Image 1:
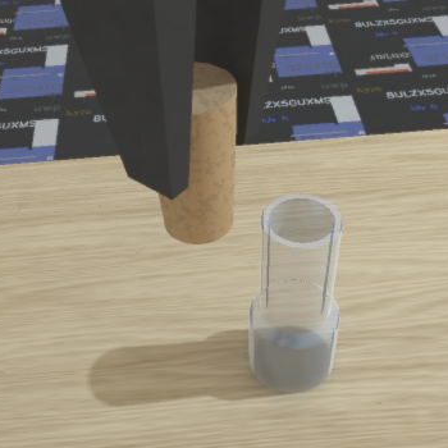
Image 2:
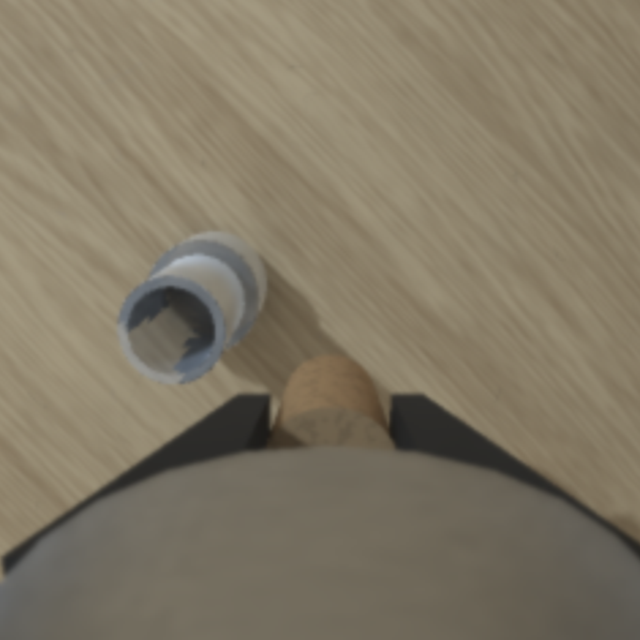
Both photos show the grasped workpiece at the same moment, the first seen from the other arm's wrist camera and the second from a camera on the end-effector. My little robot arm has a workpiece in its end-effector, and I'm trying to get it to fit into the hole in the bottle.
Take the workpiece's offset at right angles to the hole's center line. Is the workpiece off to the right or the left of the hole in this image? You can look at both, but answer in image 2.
The right
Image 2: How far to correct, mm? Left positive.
41.0 mm
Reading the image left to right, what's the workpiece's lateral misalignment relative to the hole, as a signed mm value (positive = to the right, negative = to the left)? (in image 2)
+41.0 mm
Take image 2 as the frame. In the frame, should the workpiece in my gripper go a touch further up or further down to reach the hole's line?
up
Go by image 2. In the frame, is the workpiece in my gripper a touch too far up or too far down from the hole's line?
down
